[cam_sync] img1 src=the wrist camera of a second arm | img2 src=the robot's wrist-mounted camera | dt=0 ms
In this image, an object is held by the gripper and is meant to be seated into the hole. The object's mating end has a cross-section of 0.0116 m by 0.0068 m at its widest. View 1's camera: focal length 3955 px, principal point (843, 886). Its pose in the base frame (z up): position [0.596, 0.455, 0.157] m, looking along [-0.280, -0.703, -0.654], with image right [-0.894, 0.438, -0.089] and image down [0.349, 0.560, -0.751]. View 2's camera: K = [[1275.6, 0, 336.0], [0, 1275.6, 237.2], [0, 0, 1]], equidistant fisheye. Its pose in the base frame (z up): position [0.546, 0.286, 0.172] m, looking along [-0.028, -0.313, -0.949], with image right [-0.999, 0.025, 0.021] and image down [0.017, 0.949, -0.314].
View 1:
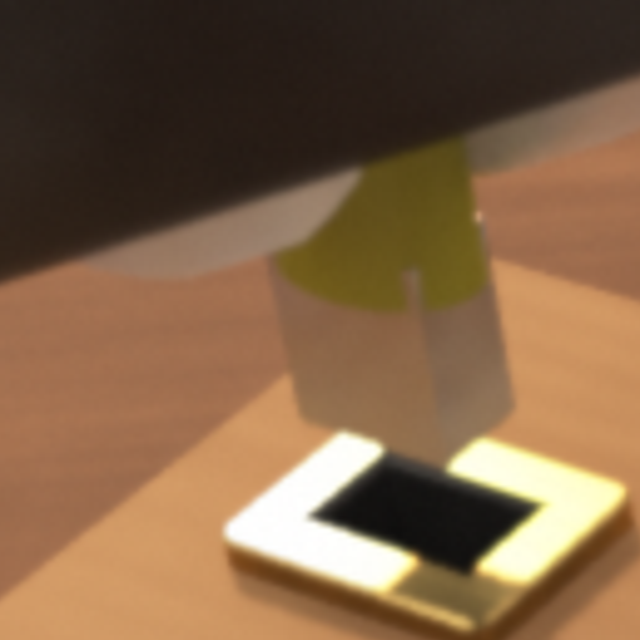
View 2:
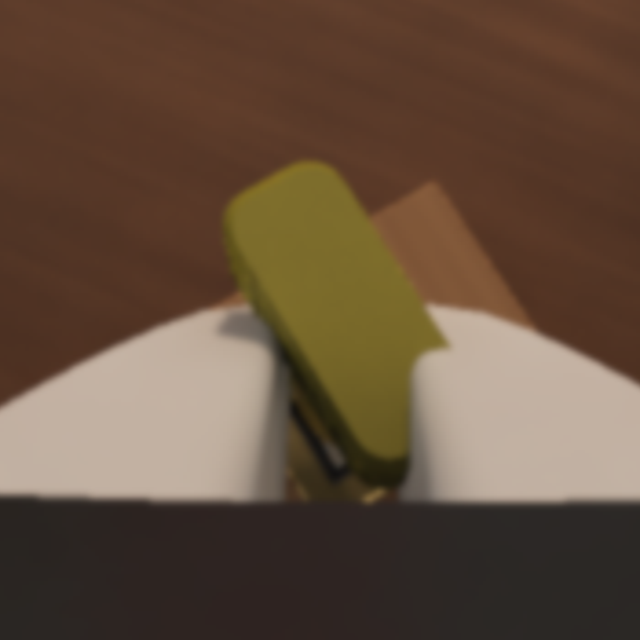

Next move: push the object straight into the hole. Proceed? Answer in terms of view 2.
Yes. It's lined up and straight, so push it straight in.

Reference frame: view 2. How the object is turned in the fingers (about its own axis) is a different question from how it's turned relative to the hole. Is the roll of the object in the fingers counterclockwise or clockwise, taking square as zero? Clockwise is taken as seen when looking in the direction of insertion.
counterclockwise

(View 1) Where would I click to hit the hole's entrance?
(425, 511)

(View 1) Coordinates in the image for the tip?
(408, 419)

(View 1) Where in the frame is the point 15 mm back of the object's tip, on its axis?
(368, 207)

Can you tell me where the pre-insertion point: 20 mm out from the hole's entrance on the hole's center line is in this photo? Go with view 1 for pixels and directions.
(371, 235)

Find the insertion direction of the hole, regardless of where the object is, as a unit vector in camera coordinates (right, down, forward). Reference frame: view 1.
[0.09, 0.75, 0.65]

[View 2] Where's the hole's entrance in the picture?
(334, 423)

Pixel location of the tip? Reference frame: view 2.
(336, 412)

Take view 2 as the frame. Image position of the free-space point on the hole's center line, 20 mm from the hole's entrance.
(337, 391)

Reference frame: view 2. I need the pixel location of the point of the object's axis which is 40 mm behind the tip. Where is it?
(347, 330)

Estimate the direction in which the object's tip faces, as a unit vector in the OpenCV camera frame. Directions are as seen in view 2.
[-0.03, 0.31, 0.95]

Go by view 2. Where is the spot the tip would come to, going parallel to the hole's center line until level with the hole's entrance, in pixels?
(335, 422)

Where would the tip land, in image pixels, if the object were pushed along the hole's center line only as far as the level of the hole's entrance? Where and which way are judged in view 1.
(425, 509)
